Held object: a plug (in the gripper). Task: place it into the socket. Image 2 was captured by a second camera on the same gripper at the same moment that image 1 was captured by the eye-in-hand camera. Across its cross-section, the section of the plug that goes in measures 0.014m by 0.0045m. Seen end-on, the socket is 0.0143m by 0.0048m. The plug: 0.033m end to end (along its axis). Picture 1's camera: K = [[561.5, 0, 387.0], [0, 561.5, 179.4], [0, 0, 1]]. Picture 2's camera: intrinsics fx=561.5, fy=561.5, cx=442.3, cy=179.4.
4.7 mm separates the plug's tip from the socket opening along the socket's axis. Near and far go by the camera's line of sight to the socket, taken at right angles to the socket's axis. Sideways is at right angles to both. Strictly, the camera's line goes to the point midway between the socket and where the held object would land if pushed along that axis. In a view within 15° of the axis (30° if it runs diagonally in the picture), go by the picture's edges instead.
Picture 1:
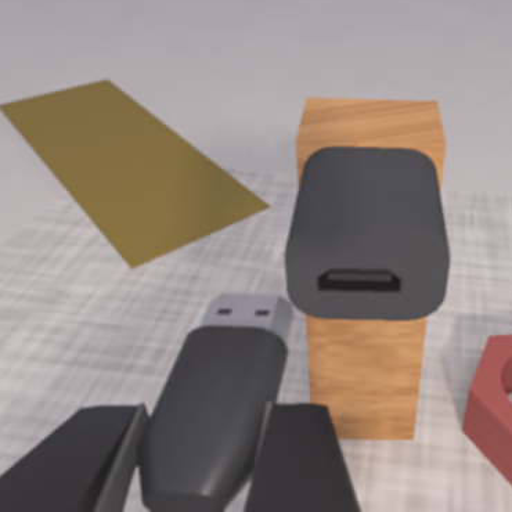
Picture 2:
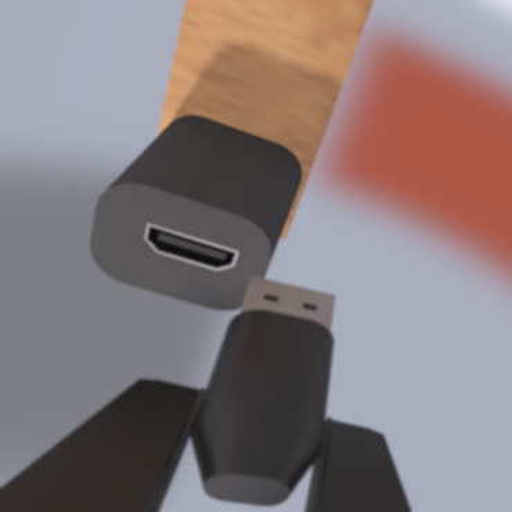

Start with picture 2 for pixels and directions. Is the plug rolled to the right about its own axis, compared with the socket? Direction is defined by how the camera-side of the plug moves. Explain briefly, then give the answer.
Across its tip, its midline runs from (249, 284) to (332, 303)
Matched to the socket, that would run from (249, 283) to (331, 304)
So it's rolled about 2° to the left
=> No

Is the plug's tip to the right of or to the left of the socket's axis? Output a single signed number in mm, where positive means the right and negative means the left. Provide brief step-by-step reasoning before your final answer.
Tip at (291, 294), socket at (190, 249)
Gap along the axis ≈ 4.7 mm
Pushed straight in, it lands at (297, 276)
Its miss has a component of 108.0 px to the right
Scale that way ≈ 6.03 px/mm
Offset = 108.0 / 6.03 = 17.9 mm
=> 17.9

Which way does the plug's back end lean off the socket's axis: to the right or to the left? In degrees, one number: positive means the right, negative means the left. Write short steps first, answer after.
Tip at (291, 294)
30 mm back along its center line: (253, 463)
If it were straight, that would be at (238, 461)
The difference has a component of 13.9 px to the right
At about 8.28 px/mm, that's 13.9 / 8.28 = 1.7 mm
Its back end leans asin(1.7 / 30) = 3° that way, so its tip points to the left
=> 3

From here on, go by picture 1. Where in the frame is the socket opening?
(359, 280)

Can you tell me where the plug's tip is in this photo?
(251, 303)

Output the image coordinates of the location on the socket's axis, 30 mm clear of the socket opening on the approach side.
(352, 438)

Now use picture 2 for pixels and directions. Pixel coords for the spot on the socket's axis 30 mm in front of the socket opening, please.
(100, 398)

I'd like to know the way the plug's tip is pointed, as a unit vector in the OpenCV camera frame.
[-0.07, -0.52, 0.85]

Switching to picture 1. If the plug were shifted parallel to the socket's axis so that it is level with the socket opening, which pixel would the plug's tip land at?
(257, 283)

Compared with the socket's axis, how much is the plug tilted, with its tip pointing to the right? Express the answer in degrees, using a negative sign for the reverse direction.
3

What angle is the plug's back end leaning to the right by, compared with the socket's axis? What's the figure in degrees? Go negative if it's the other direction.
-3
